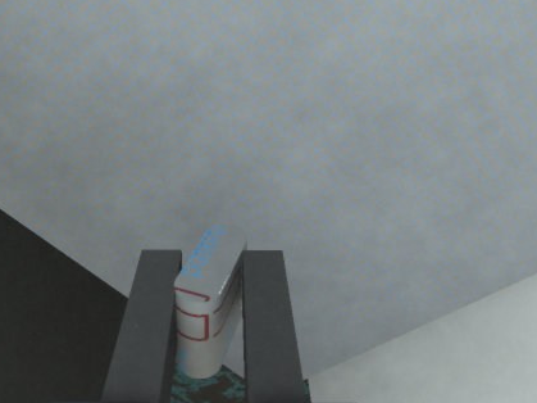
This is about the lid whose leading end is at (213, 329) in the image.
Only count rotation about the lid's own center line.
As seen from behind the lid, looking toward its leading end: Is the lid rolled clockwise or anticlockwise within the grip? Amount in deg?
Clockwise, 18.9°

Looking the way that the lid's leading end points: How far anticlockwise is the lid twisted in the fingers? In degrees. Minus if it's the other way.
-18.9

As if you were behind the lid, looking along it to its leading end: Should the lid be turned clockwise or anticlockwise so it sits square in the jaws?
Anticlockwise

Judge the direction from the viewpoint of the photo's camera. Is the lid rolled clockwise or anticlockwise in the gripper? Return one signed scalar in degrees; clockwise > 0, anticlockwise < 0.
18.9
